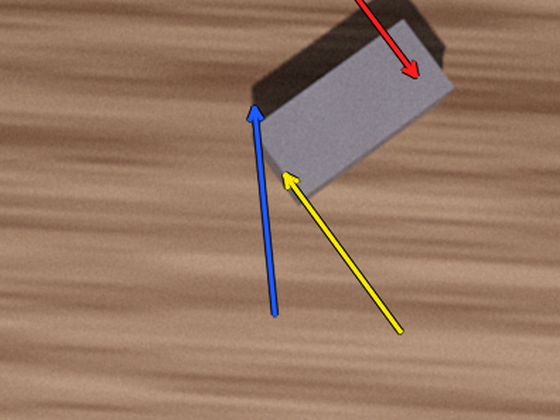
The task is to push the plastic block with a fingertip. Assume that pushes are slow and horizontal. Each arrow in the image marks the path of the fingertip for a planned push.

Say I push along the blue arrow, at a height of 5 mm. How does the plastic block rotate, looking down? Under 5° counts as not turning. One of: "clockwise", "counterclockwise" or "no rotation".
clockwise
